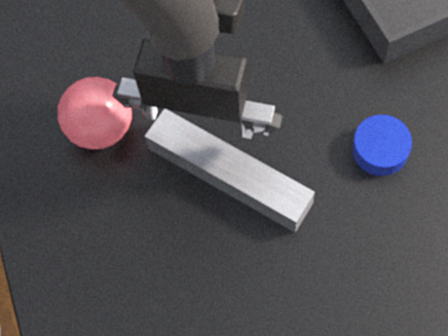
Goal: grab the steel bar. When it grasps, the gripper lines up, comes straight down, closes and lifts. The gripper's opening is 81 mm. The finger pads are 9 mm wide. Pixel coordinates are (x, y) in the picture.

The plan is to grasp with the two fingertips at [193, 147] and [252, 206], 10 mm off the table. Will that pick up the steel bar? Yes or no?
No
